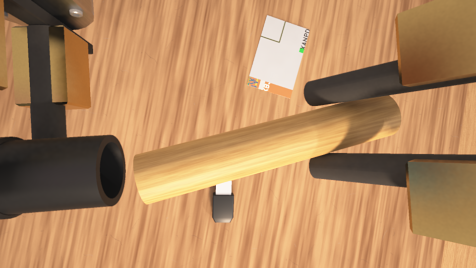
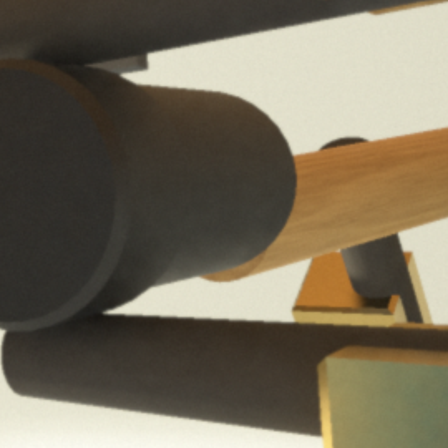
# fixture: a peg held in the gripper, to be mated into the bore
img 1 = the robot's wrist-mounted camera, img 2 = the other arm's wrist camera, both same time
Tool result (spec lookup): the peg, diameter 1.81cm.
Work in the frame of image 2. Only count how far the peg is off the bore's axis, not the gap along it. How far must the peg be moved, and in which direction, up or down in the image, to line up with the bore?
7.2 mm up
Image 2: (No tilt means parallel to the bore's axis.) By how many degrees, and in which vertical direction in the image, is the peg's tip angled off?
4° down
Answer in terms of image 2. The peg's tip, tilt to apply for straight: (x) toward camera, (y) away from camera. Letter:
x
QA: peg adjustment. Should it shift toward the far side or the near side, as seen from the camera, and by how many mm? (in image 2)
Near side, 3.7 mm
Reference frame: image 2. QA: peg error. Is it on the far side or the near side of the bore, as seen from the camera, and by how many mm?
Far side, 3.7 mm
